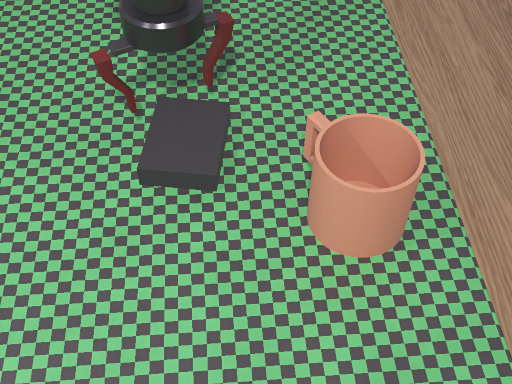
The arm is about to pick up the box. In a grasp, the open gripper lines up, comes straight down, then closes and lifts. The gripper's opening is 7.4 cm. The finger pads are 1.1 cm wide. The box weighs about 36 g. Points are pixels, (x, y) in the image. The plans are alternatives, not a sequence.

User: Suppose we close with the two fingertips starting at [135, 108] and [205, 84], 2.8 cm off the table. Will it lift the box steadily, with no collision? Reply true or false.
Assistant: false

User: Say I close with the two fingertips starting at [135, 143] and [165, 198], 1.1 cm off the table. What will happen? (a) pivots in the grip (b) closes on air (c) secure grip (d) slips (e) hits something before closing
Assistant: d
